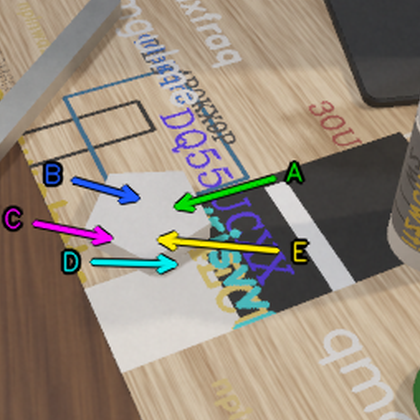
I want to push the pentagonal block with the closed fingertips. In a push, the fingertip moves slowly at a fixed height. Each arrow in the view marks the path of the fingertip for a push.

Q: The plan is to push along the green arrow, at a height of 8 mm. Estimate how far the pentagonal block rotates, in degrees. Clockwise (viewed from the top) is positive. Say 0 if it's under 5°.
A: 0

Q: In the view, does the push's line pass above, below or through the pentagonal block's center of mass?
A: Through it

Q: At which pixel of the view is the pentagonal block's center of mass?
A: (147, 217)

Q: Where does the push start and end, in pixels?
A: From (273, 178) to (177, 206)
